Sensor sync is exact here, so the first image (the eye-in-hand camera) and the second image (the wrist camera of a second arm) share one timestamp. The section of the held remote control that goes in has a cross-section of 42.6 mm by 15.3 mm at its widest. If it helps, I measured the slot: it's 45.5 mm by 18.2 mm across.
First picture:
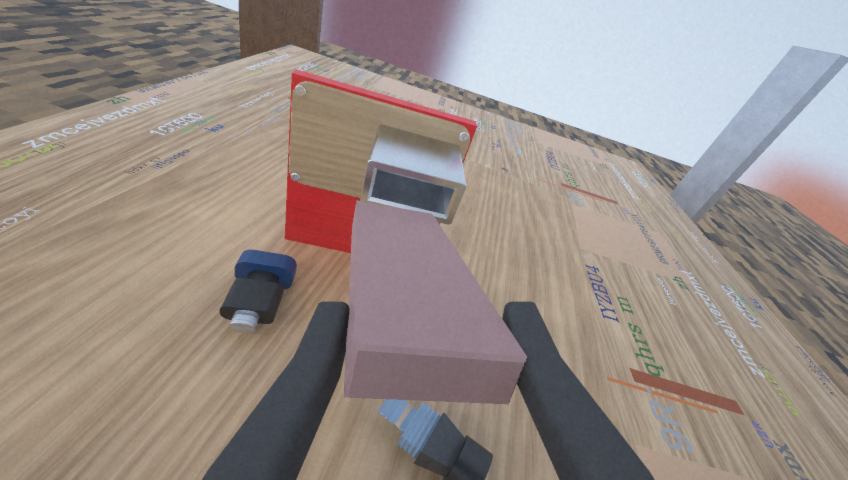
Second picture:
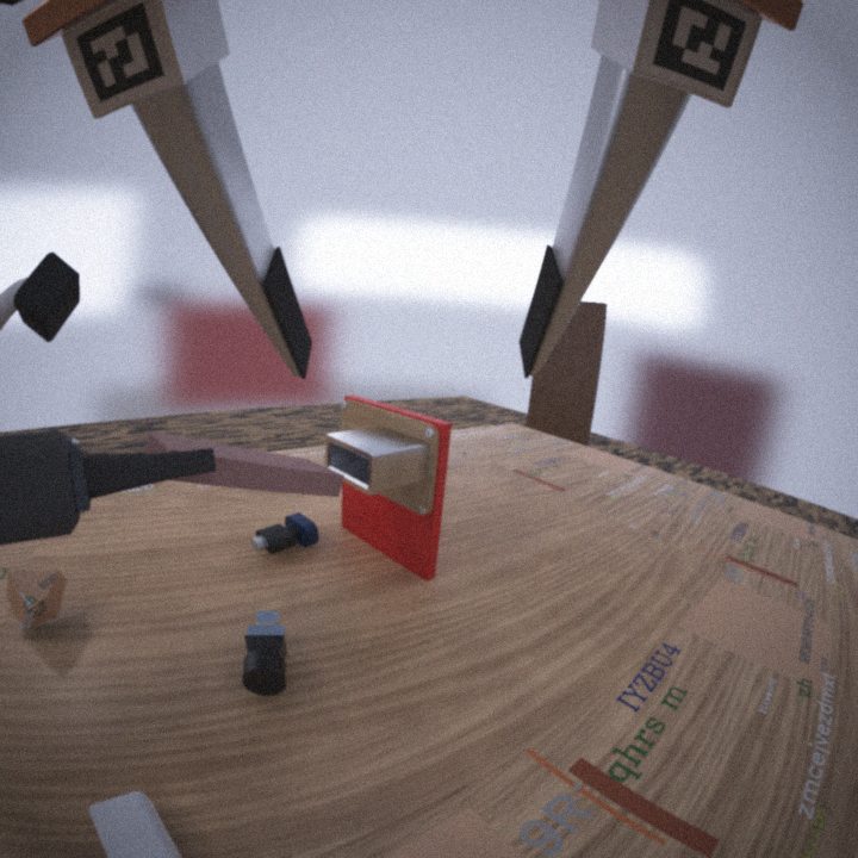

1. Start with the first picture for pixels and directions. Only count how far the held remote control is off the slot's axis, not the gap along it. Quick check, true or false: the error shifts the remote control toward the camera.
False
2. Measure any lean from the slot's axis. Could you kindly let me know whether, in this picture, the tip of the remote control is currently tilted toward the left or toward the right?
The tip is tilted toward the left.
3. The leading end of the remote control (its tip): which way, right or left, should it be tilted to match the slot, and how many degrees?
Right, 8°
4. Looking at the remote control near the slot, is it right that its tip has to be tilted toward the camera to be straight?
Yes
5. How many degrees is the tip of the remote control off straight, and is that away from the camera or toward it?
18°, away from the camera
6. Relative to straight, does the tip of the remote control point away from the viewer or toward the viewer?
away
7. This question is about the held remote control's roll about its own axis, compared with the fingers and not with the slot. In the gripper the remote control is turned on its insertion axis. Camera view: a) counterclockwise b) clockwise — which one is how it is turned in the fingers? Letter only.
b
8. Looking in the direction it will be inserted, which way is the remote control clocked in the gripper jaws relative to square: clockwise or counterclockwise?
Clockwise
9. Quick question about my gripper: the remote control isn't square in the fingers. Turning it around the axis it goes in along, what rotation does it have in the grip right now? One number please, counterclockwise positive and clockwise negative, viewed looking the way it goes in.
-13°
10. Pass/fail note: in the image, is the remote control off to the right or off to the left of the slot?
Off to the left
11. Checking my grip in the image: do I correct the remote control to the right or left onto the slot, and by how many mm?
Right, 10 mm
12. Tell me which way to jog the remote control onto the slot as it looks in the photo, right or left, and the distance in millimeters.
Right, 10 millimeters
